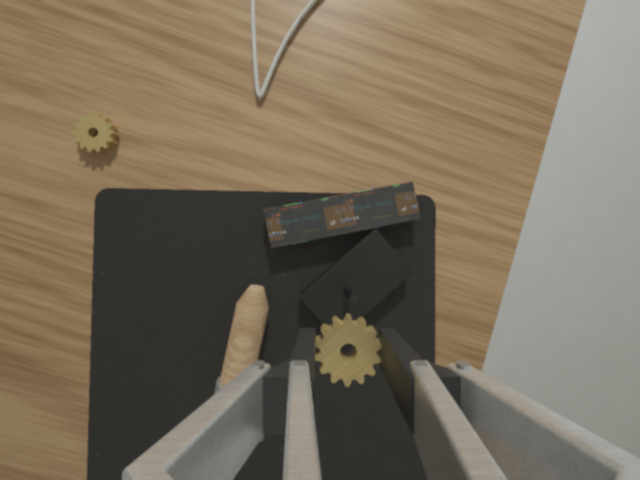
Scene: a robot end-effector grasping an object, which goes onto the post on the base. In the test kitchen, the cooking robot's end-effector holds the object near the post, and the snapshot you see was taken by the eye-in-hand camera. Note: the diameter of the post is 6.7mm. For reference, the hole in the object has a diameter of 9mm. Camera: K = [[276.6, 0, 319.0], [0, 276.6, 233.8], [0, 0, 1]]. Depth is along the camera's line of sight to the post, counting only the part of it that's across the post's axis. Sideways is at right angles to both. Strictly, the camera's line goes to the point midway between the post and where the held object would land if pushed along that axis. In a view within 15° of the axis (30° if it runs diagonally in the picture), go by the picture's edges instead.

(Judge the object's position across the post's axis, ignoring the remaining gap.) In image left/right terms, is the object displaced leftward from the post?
Yes
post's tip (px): x=353, y=298
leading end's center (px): x=346, y=346
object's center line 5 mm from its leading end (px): x=347, y=350
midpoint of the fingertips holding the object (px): x=347, y=346
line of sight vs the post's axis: 16°
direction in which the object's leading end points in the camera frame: [0.00, 0.00, 1.00]

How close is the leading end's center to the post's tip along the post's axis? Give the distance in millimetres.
Can't tell exactly from this far: roughly 47 to 70 mm. A closer look would help.
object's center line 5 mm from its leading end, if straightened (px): x=348, y=349
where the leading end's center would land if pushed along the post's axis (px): x=334, y=314
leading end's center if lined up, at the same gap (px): x=374, y=322
